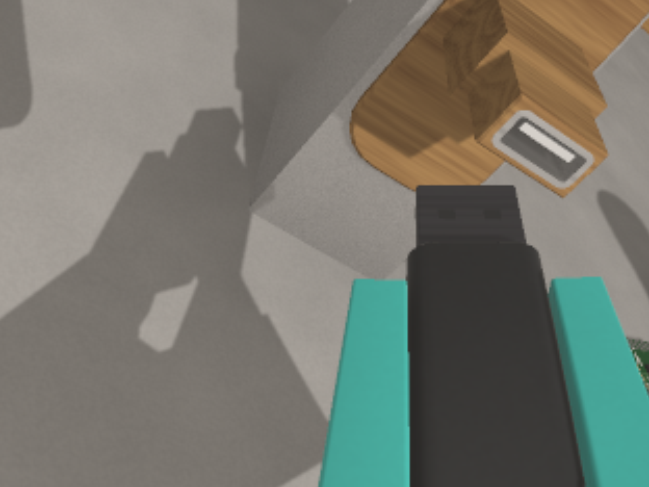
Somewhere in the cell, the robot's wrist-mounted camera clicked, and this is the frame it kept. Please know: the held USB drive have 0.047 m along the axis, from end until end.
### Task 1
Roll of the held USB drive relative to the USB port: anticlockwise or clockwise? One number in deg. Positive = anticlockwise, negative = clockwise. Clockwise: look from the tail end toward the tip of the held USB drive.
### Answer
36
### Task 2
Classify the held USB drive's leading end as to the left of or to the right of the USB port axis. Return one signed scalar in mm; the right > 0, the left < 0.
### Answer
-11
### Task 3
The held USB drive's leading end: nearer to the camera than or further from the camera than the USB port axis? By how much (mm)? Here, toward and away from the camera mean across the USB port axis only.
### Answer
4 mm nearer
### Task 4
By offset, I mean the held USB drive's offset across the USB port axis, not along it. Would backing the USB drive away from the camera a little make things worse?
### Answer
No
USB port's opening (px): (544, 150)
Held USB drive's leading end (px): (464, 198)
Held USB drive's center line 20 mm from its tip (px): (477, 318)
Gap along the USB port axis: 11 mm
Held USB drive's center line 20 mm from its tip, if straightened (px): (477, 318)
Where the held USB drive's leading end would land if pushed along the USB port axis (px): (458, 146)
